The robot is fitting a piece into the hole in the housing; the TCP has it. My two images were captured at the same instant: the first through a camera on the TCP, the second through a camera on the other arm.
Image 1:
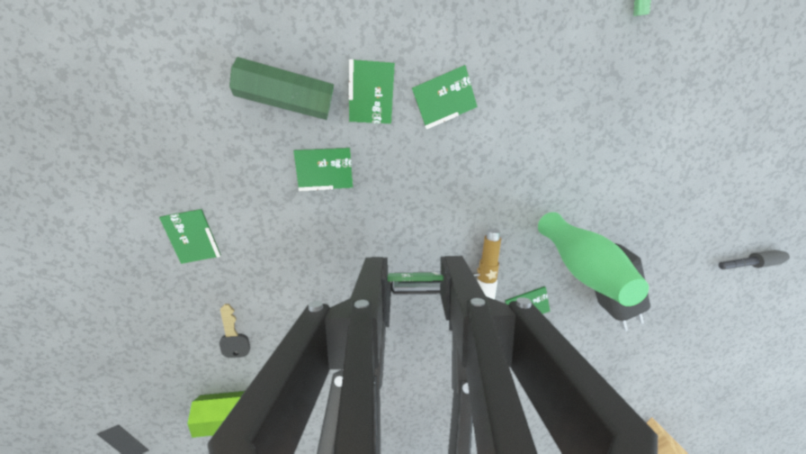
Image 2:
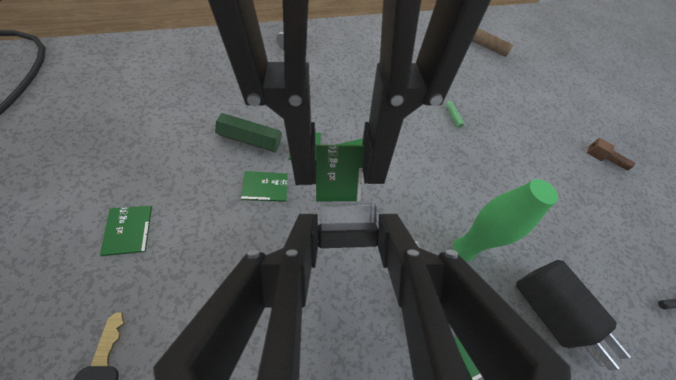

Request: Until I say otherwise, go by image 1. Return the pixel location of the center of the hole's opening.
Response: (422, 279)

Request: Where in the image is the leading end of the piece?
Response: (412, 274)

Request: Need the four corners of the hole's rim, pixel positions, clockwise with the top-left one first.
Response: (398, 276), (446, 276), (447, 282), (398, 283)

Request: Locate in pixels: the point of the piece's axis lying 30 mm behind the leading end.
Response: (415, 278)

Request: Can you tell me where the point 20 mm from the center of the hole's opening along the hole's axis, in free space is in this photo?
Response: (424, 274)

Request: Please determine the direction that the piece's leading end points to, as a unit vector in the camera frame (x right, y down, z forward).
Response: [-0.02, 0.08, 1.00]

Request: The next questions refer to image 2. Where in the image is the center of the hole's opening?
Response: (348, 203)

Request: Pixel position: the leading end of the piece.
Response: (338, 200)

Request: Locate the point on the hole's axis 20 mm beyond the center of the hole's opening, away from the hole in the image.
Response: (348, 167)

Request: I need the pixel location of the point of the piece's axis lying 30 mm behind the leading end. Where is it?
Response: (339, 149)

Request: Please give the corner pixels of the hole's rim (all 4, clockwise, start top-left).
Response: (324, 203), (370, 202), (371, 204), (325, 205)

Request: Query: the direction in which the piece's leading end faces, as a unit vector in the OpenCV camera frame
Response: [-0.03, 0.88, 0.48]

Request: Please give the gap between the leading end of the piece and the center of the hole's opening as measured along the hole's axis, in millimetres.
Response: 0.9 mm

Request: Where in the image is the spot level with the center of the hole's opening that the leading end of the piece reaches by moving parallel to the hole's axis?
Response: (338, 202)

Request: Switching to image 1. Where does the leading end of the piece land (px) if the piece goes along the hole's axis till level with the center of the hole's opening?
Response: (412, 274)

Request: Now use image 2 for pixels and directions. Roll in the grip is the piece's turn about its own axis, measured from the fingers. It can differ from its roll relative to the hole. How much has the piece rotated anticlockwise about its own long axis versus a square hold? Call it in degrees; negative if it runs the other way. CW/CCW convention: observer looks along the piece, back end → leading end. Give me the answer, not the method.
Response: 0

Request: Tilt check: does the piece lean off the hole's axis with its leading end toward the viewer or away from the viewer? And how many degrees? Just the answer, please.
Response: away, 10°

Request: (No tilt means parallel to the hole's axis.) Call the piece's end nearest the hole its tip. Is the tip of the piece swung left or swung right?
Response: It's swung left.

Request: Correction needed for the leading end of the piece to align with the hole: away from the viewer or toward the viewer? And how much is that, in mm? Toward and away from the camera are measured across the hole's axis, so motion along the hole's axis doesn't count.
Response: toward, 2.0 mm

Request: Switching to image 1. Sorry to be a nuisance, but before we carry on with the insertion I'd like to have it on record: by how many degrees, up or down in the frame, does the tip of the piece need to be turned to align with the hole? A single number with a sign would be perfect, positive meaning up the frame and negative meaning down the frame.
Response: -11°

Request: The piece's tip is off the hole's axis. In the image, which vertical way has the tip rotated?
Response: Up
